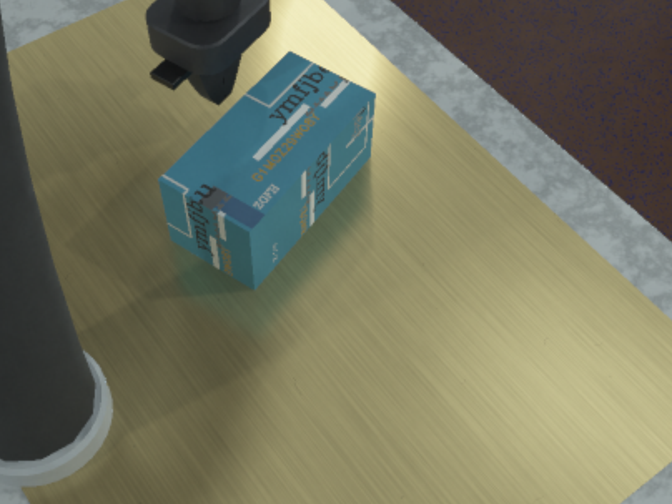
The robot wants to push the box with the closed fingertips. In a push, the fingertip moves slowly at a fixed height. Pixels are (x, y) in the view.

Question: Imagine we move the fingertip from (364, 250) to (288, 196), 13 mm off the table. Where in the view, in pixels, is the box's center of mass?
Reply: (272, 167)

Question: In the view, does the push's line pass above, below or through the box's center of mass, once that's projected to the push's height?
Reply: Through it

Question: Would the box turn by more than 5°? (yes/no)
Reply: no
